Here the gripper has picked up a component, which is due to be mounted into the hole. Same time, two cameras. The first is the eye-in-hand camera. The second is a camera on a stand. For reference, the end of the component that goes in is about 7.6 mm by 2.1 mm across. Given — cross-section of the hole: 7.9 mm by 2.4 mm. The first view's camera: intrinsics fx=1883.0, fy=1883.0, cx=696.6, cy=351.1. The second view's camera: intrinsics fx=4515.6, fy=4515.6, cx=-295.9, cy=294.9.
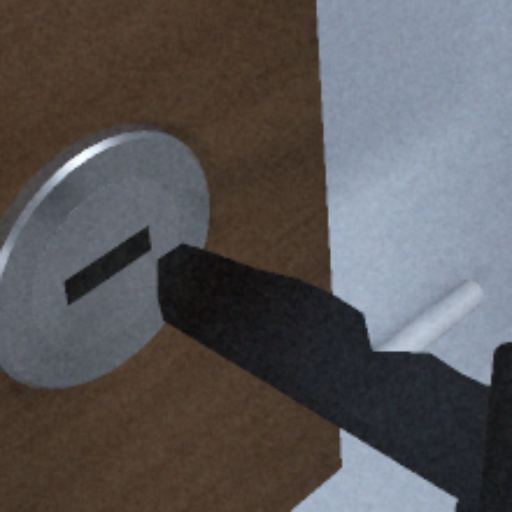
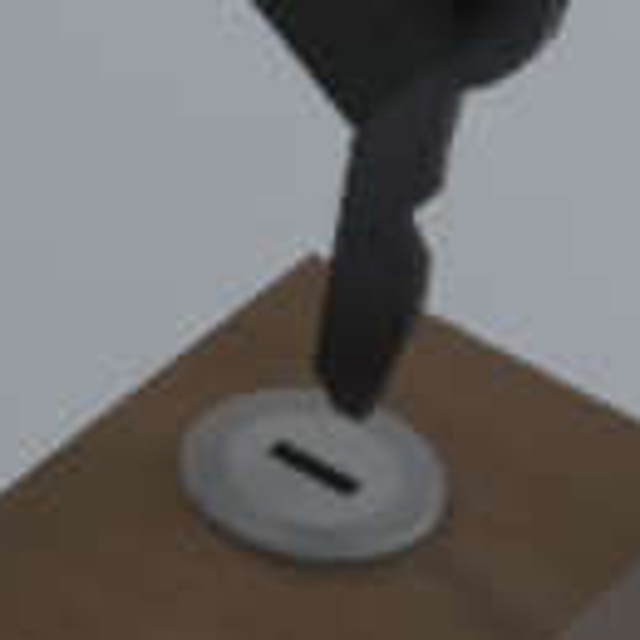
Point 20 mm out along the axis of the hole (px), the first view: [318, 394]
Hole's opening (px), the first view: [108, 265]
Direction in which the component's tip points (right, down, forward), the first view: [-0.80, -0.42, 0.43]
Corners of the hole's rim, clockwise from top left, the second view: [263, 453], [280, 439], [364, 484], [347, 498]
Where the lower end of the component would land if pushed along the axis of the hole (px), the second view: [346, 463]
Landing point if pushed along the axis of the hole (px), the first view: [119, 230]
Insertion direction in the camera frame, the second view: [-0.05, 0.79, 0.61]
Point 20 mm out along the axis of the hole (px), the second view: [349, 264]
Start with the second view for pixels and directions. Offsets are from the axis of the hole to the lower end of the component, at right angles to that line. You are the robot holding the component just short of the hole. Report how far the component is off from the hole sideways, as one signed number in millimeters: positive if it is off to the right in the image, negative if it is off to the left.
+2.4 mm
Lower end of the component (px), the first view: [172, 262]
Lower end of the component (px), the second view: [355, 411]
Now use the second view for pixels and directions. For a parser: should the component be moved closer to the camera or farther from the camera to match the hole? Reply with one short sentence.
It should be moved closer to the camera.
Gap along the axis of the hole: 5.2 mm
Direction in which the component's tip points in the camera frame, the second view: [-0.07, 0.84, 0.55]
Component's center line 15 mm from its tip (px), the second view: [384, 248]
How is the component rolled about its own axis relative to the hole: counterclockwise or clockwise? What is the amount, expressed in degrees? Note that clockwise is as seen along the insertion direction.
1 degree counterclockwise
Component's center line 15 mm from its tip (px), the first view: [326, 352]
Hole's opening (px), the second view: [314, 468]
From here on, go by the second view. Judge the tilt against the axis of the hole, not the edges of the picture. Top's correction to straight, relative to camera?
5° toward the camera.
